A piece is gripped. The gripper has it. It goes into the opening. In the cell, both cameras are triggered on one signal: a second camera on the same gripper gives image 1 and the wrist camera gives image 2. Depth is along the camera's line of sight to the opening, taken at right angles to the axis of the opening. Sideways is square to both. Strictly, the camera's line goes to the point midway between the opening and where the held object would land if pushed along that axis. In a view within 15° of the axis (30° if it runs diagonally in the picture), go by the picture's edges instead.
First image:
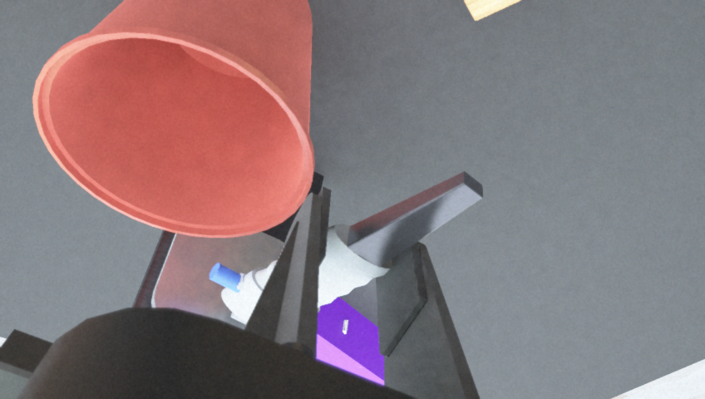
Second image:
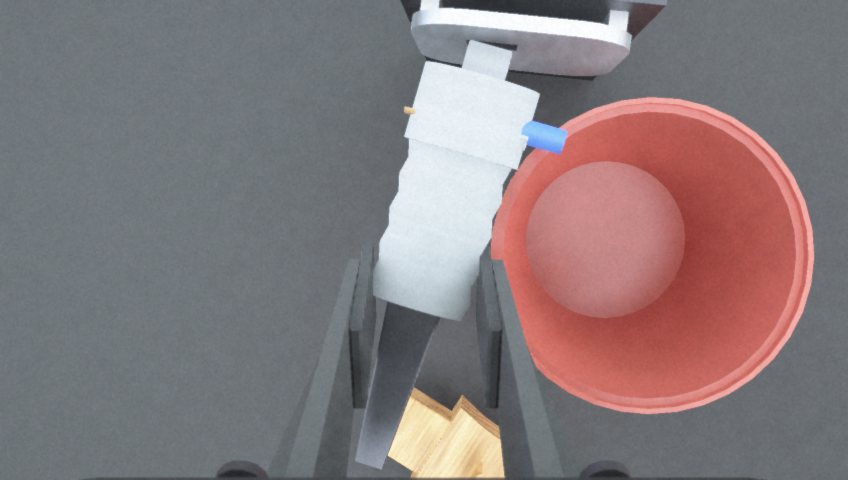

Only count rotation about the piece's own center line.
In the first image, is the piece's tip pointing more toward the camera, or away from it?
away
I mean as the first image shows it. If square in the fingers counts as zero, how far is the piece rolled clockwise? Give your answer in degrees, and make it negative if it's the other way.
-5
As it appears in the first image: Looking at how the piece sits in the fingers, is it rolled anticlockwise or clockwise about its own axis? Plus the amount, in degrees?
anticlockwise, 5°
